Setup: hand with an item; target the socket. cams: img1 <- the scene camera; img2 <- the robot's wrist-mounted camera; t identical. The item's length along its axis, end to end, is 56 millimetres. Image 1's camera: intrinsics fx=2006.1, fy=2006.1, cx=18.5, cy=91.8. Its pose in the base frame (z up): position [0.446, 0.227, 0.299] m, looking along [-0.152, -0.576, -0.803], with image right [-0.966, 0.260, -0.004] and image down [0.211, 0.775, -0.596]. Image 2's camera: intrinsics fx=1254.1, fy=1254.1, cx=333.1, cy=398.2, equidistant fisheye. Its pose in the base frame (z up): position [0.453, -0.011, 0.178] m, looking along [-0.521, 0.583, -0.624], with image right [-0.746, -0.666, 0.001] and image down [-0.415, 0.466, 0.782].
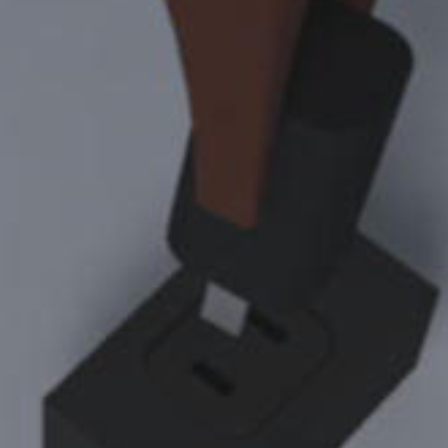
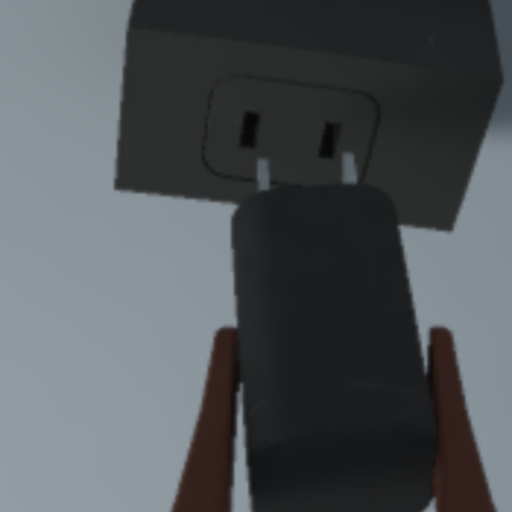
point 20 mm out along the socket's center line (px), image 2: (286, 222)
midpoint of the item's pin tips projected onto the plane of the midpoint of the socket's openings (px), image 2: (306, 123)
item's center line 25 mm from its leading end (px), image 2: (320, 295)
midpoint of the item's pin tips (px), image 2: (305, 170)
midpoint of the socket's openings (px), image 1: (239, 351)

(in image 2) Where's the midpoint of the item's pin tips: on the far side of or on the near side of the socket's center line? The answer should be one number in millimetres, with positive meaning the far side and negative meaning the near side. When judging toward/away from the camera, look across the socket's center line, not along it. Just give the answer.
-2.4

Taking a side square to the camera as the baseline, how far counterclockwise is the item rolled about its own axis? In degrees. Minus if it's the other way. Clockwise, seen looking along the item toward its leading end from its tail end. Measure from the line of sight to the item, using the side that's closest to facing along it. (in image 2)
-4
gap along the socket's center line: 11.1 mm
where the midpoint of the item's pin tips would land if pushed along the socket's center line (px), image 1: (235, 332)

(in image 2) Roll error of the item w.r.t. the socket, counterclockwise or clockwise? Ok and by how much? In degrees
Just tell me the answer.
counterclockwise, 10 degrees
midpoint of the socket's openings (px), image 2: (289, 135)

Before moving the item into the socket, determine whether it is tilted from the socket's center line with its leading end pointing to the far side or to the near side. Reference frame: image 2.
near side

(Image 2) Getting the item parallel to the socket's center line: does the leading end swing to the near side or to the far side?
far side
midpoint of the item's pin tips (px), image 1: (241, 295)
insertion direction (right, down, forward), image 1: [0.00, 0.60, 0.80]

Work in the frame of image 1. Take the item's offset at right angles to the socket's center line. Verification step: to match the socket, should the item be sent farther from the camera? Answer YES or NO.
NO

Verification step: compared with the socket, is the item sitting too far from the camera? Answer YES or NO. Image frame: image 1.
YES

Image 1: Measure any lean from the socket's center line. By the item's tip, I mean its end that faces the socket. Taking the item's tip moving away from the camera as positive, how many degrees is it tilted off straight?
-4°

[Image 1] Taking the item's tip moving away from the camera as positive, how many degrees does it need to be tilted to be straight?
4°
